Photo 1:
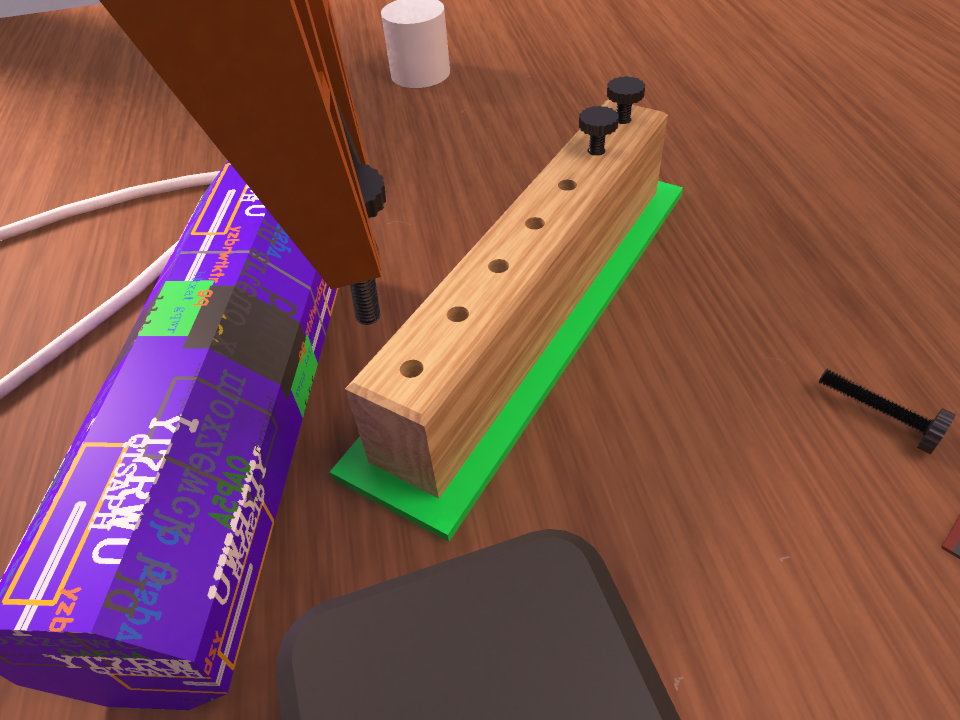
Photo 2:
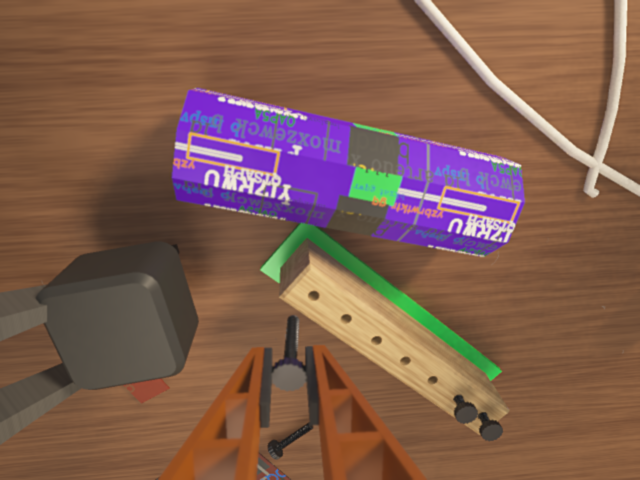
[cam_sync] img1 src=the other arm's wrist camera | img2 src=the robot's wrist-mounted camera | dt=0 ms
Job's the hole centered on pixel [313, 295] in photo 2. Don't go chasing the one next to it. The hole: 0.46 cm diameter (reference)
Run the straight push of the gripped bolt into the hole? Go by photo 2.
No. Tilt the gripped bolt's back end 4° to the right and 4° nearer to the camera, pivoting on its leading end. Shift the gripped bolt 7.7 mm to the right and 5.2 mm further from the camera. Then slide it straight in.
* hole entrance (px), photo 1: (411, 368)
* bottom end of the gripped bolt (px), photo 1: (367, 316)
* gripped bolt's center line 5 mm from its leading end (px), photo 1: (364, 294)
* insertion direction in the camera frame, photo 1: [0.06, 0.66, 0.75]
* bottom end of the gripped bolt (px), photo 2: (293, 319)
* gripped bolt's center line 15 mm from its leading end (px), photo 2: (290, 351)
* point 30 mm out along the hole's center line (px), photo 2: (319, 344)
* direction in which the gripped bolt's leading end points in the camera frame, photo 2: [-0.01, -0.44, 0.90]
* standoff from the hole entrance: 22.9 mm
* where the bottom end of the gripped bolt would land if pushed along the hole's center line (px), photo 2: (292, 285)
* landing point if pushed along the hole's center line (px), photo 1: (390, 405)
